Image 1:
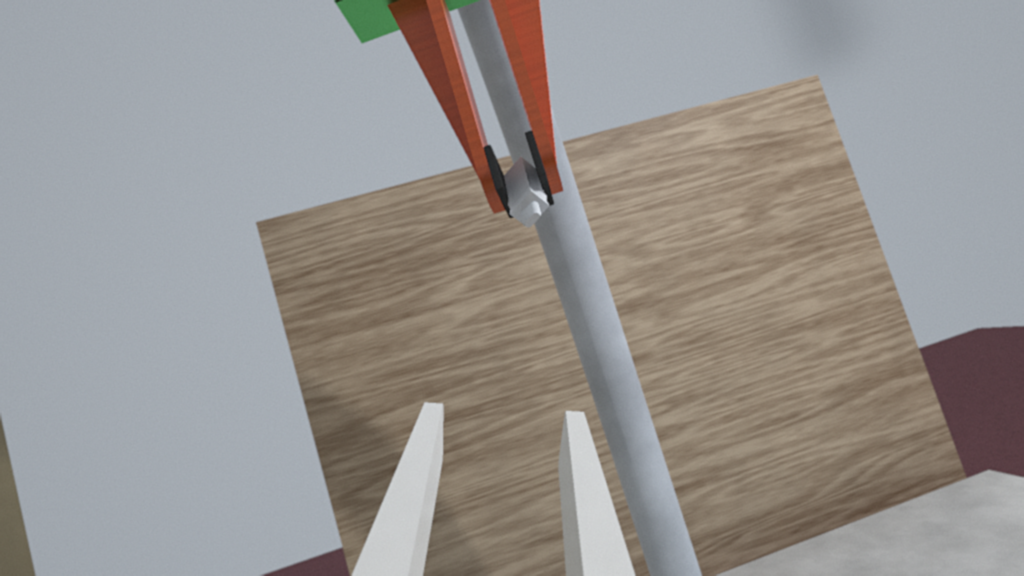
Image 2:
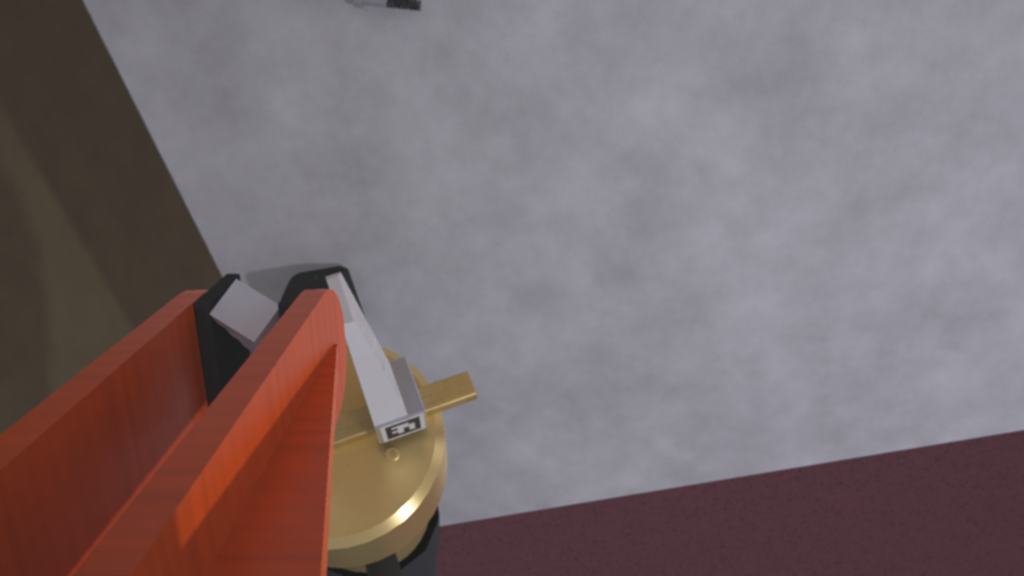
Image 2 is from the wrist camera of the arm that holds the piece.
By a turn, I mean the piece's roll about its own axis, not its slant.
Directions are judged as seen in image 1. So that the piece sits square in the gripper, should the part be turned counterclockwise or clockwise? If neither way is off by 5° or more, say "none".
Clockwise
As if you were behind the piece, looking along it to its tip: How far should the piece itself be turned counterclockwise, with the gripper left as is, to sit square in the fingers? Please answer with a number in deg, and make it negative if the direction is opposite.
+31.3
